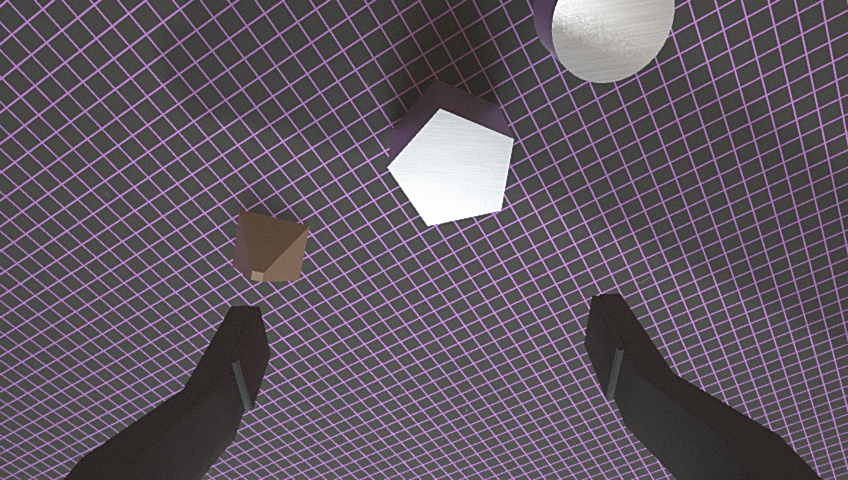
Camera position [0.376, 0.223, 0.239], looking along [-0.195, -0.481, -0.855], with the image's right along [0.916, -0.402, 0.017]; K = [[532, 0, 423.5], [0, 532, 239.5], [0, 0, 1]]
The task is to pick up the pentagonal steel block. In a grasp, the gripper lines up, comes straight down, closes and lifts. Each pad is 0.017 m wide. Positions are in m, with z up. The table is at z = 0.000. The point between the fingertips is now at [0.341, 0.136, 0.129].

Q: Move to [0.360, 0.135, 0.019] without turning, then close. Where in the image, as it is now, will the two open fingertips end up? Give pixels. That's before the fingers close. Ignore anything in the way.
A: [364, 151] and [560, 145]

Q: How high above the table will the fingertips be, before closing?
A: 0.019 m

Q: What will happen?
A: It's held firmly, and lifts cleanly.

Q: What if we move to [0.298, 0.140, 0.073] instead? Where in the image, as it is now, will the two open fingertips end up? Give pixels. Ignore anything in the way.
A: [199, 259] and [431, 251]

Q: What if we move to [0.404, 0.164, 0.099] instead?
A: [439, 108] and [759, 98]
